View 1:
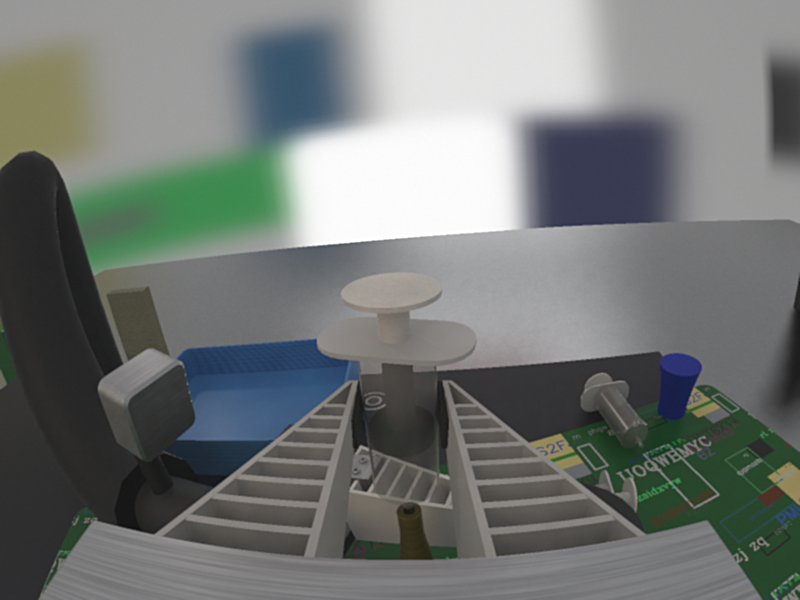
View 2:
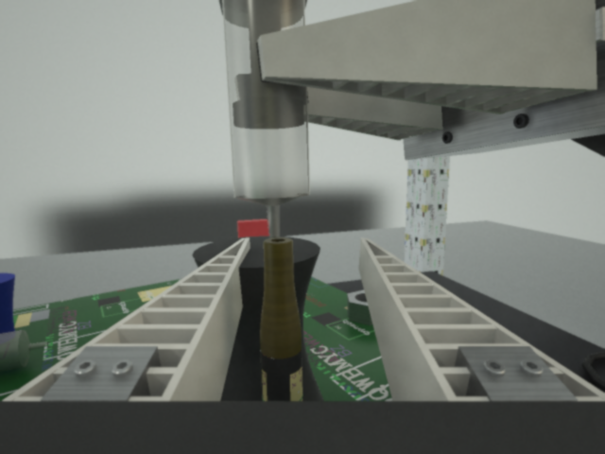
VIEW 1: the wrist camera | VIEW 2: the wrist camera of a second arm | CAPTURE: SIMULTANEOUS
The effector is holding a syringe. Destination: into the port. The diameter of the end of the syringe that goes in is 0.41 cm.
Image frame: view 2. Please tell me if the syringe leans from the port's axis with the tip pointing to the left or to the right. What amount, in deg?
right, 0.8 deg
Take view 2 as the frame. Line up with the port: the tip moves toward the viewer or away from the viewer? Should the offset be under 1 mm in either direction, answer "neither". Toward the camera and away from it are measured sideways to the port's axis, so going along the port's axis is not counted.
neither
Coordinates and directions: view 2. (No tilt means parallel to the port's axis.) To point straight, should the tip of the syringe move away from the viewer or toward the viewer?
away
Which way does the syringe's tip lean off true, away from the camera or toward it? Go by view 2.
Toward
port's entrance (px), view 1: (409, 510)
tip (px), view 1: (408, 505)
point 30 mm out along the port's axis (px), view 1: (400, 452)
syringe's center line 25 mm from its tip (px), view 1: (404, 457)
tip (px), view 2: (274, 237)
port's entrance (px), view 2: (278, 240)
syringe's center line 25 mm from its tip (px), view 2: (270, 156)
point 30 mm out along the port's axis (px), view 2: (275, 143)
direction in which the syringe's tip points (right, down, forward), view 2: [0.03, 0.99, 0.15]
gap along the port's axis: 1.2 mm
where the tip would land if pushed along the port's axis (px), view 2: (274, 240)
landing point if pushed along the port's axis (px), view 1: (408, 507)
